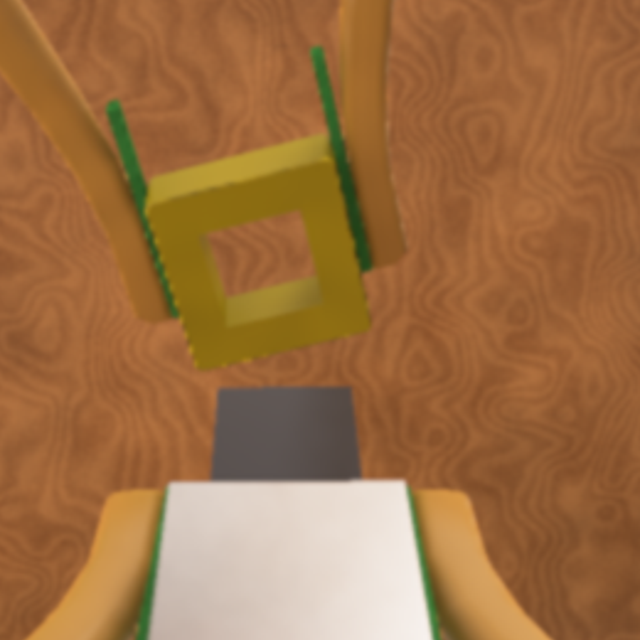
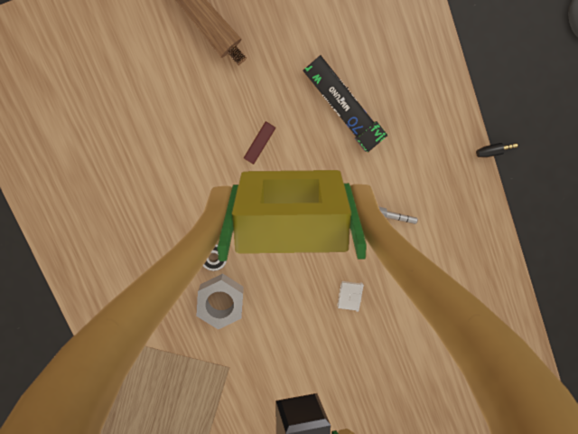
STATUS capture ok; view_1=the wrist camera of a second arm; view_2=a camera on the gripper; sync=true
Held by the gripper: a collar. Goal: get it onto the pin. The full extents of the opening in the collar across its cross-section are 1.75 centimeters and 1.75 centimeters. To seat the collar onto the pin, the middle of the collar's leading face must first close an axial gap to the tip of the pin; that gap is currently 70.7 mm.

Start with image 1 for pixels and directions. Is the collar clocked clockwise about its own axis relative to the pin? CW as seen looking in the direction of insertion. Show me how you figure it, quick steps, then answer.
Across its leading end, its midline runs from x=171, y=293 to x=354, y=247
Matched to the pin, that would run from x=167, y=271 to x=356, y=268
So it's rolled about 14° clockwise
Answer: Yes

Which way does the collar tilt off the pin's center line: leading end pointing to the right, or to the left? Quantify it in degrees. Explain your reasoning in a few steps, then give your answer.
Leading end at x=262, y=270
10 mm back along its center line: x=260, y=246
If it were straight, that would be at x=262, y=250
The difference has a component of 1.9 px to the left
At about 5.65 px/mm, that's 1.9 / 5.65 = 0.3 mm
Its rear end leans asin(0.3 / 10) = 2° that way, so its leading end points to the right
Answer: 2° right

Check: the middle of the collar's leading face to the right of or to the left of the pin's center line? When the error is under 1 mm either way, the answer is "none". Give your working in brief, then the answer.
Leading end at x=262, y=270, pin at x=284, y=440
Gap along the axis ≈ 70.7 mm
Pushed straight on, it lands at x=258, y=465
Its miss has a component of 25.8 px to the left
Scale that way ≈ 7.92 px/mm
Offset = 25.8 / 7.92 = 3.3 mm
Answer: Left

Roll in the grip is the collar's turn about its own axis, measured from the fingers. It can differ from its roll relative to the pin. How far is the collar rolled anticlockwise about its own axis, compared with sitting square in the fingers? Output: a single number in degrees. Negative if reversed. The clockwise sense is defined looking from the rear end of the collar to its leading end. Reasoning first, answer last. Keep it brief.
Across its leading end, its midline runs from x=171, y=293 to x=354, y=247
Square in the fingers, that would run from x=171, y=293 to x=354, y=247
So it's rolled about 0°
Answer: 0

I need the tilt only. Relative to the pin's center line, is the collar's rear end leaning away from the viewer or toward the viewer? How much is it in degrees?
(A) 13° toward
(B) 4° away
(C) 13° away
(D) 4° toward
D

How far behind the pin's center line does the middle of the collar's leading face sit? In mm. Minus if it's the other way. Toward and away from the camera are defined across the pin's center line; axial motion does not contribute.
3.6

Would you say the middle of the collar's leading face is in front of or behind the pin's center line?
Behind
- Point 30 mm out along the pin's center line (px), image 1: x=283, y=345
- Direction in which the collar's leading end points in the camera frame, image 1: [0.05, 0.59, -0.81]
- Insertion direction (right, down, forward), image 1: [0.01, 0.54, -0.84]
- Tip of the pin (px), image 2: x=302, y=409
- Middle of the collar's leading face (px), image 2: x=291, y=226
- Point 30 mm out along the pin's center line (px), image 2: x=303, y=340
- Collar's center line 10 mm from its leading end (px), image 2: x=291, y=197
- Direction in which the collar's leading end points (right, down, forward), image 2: [0.01, 0.89, 0.45]
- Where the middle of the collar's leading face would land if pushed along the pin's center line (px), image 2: x=291, y=403

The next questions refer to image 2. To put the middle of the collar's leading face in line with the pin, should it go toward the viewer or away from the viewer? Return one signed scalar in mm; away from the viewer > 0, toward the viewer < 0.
-2.6
